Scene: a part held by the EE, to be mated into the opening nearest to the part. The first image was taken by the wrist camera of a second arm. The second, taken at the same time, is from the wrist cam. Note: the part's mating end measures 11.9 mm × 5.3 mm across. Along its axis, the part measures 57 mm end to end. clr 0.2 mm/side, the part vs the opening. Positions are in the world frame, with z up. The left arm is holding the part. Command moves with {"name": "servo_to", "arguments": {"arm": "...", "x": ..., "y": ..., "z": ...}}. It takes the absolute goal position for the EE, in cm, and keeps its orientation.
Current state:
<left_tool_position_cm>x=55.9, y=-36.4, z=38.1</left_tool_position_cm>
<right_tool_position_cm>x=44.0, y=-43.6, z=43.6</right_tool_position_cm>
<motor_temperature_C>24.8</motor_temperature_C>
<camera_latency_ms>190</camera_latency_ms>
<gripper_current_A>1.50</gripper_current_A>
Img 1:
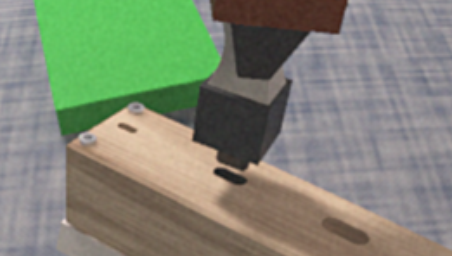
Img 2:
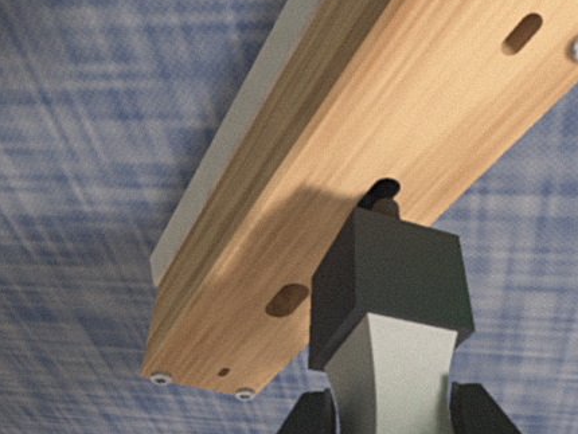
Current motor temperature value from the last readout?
24.8 C

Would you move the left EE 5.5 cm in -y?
{"name": "servo_to", "arguments": {"arm": "left", "x": 55.9, "y": -41.9, "z": 38.1}}
